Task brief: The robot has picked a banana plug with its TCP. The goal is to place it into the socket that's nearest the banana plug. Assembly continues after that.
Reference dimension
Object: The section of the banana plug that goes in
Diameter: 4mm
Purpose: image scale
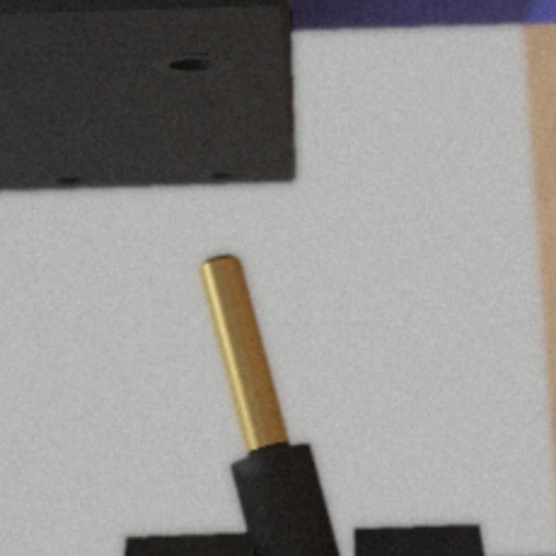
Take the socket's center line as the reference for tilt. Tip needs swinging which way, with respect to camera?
Toward the camera.
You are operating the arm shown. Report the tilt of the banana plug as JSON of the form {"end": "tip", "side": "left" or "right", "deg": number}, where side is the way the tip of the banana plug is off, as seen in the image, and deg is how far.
{"end": "tip", "side": "left", "deg": 12.6}
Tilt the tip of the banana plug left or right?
Right
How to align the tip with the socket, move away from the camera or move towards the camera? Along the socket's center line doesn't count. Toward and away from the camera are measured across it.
Away
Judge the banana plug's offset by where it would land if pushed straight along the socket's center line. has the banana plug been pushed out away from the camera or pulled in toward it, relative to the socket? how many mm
pulled in toward the camera, 4 mm
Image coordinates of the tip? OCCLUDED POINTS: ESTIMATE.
(218, 258)
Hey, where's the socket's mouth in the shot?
(193, 64)
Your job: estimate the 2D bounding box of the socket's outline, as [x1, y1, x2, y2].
[168, 58, 217, 70]
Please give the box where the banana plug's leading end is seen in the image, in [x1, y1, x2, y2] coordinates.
[202, 253, 233, 264]
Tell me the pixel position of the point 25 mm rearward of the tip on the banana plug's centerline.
(291, 533)
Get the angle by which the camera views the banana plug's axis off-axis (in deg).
75.3°
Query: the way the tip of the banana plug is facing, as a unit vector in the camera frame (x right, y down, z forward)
[-0.26, -0.95, 0.19]
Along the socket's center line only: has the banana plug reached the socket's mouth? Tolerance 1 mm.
No
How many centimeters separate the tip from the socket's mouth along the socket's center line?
1.9 cm
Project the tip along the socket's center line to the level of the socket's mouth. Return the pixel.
(212, 52)
